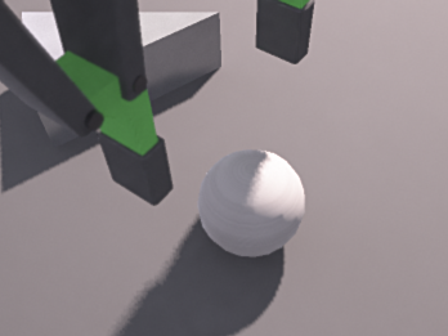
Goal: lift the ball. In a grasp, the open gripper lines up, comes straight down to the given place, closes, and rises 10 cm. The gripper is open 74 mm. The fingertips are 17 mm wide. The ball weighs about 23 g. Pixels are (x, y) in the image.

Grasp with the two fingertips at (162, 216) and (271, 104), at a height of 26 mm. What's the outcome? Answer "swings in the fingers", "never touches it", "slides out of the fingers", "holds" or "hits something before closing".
slides out of the fingers
